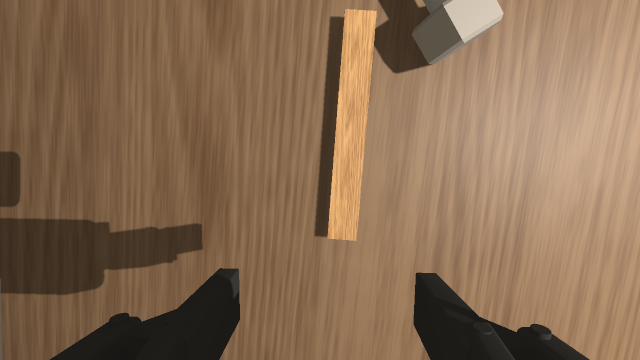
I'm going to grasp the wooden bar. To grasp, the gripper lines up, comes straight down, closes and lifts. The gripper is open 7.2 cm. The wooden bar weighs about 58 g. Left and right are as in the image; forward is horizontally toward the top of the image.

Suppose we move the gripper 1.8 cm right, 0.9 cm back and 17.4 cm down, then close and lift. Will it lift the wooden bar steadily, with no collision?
No

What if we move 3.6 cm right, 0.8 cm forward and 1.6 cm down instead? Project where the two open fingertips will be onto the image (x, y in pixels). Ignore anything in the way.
(325, 261) and (483, 264)

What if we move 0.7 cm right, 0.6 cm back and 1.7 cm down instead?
(264, 290) and (417, 293)

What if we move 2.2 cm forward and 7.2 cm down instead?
(272, 207) and (383, 209)

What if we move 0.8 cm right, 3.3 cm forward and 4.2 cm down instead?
(275, 199) and (408, 201)

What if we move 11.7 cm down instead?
(282, 222) and (372, 224)

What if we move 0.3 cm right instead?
(246, 294) and (421, 299)

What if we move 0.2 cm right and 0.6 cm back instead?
(243, 308) and (417, 313)

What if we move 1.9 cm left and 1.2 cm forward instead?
(192, 266) and (367, 270)
